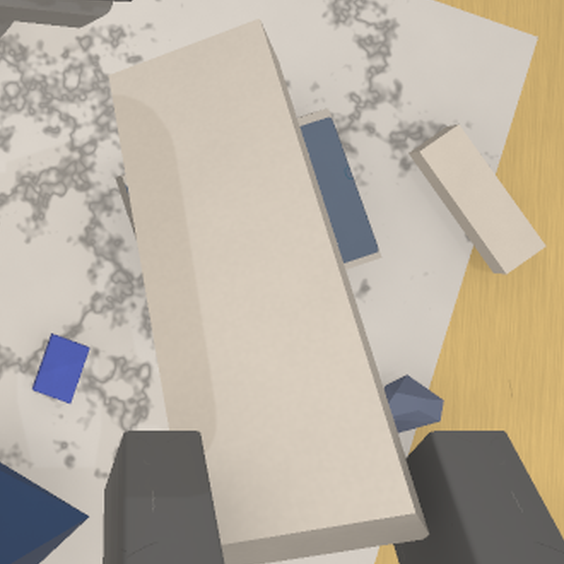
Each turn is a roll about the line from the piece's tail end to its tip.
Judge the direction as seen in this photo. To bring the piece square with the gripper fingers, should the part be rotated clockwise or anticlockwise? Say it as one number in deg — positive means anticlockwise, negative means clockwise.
-30
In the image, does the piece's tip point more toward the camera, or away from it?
away
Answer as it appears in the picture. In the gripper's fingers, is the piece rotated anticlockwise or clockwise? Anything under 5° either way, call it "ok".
anticlockwise
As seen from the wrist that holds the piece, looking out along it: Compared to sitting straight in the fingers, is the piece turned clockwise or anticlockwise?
anticlockwise
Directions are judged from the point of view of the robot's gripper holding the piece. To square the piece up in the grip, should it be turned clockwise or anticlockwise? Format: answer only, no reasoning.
clockwise
